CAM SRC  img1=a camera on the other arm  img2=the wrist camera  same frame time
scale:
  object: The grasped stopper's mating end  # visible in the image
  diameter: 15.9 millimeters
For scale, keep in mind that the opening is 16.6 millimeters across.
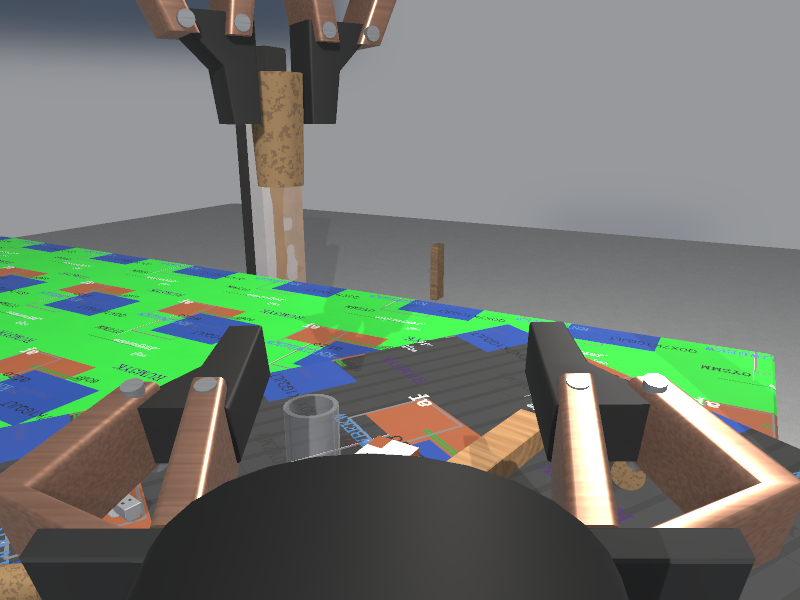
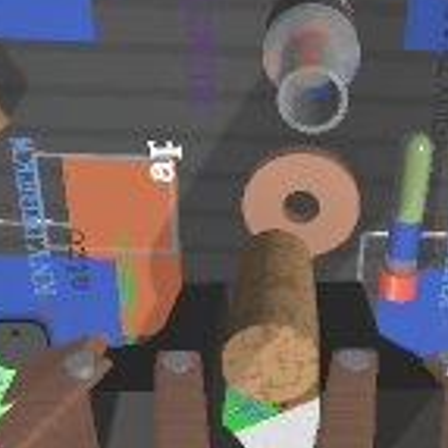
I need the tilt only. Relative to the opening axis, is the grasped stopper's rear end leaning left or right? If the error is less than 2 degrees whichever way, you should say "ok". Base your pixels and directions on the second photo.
ok
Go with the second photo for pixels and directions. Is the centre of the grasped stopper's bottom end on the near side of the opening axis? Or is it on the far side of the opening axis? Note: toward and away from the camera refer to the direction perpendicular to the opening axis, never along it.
Far side
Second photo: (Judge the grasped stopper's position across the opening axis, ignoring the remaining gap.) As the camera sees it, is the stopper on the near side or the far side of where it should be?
the far side
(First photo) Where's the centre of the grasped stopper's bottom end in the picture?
[281, 185]
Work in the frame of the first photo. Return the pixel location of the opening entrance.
[311, 405]
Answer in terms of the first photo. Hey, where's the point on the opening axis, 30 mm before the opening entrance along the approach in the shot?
[307, 328]
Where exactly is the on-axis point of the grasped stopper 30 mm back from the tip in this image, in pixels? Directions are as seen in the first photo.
[275, 86]
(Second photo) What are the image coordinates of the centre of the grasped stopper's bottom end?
[275, 260]
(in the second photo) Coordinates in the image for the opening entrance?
[312, 100]
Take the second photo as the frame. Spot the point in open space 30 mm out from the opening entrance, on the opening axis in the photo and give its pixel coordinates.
[314, 141]
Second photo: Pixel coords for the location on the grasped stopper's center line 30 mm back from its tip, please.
[271, 350]
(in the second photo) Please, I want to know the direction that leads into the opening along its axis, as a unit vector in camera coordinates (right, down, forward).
[0.02, -0.51, 0.86]
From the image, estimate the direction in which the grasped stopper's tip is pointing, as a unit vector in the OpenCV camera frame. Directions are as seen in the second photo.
[0.02, -0.51, 0.86]
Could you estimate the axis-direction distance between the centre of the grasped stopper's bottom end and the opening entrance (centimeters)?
8.15 cm
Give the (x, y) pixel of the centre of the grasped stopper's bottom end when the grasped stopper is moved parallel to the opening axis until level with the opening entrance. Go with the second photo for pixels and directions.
[283, 114]
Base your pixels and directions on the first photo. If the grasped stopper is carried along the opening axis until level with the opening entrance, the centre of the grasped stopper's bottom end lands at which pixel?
[294, 415]
